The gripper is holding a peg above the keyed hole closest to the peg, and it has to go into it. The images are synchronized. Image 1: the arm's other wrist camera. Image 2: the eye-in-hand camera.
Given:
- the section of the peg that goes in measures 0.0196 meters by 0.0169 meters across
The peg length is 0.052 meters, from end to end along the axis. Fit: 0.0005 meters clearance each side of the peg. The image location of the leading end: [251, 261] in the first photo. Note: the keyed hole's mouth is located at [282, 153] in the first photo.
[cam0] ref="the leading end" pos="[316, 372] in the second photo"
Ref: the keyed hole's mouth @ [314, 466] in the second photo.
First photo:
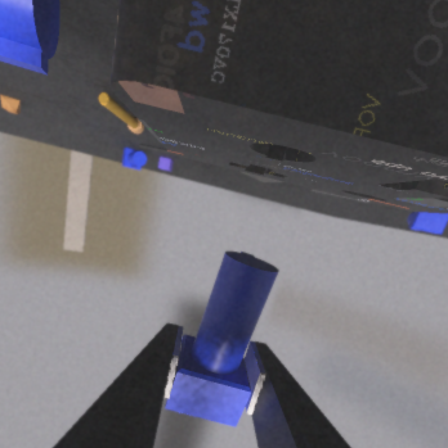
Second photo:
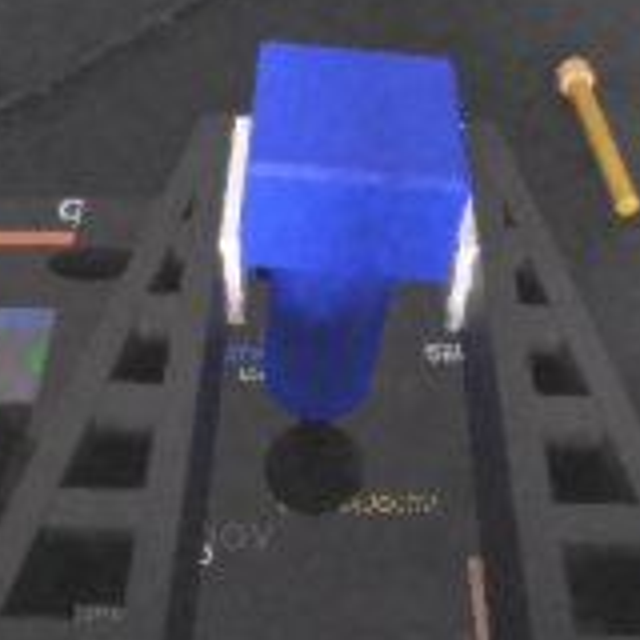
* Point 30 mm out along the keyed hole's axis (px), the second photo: [316, 371]
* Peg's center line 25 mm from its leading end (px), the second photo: [333, 263]
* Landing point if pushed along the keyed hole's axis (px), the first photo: [282, 153]
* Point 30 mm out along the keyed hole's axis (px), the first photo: [251, 260]

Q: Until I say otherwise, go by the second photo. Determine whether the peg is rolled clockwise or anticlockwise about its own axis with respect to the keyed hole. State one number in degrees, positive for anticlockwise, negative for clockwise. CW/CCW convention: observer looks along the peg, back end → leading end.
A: -2
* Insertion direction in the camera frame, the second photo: [-0.02, 0.69, 0.72]

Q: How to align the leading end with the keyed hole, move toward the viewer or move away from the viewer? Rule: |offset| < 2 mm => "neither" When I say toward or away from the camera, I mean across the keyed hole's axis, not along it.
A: neither
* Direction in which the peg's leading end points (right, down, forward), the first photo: [0.30, -0.89, -0.34]
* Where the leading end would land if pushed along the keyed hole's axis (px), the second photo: [314, 467]
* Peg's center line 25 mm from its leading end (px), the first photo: [224, 332]
